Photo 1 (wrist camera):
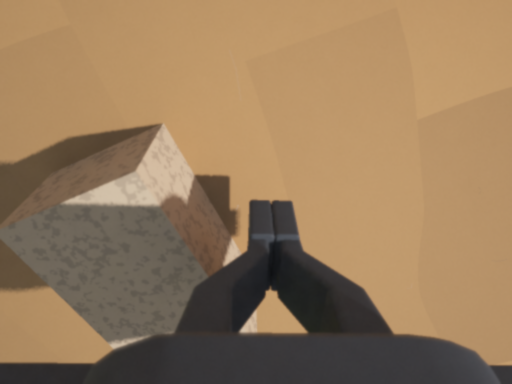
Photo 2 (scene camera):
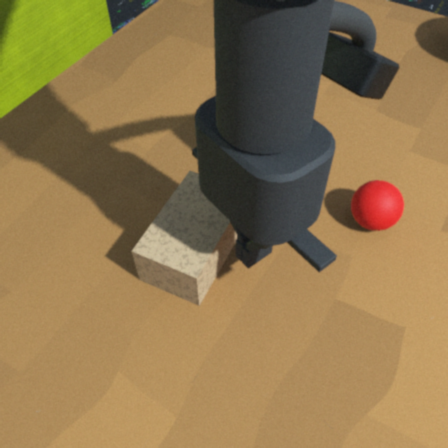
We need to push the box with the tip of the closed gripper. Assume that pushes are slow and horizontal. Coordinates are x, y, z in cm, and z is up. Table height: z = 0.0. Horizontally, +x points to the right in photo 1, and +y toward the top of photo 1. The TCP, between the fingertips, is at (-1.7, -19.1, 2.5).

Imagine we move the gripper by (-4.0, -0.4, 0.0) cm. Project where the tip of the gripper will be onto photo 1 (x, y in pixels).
(158, 238)

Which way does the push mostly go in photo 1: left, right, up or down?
left

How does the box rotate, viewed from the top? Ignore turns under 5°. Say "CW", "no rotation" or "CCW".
CCW

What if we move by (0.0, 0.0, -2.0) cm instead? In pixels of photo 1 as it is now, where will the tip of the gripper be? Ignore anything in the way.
(266, 197)

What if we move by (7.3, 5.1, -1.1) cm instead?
(503, 72)

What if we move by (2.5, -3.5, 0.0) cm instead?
(328, 295)

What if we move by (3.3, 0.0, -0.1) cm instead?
(360, 223)

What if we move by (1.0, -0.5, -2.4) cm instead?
(288, 201)

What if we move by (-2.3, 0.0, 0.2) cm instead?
(204, 231)
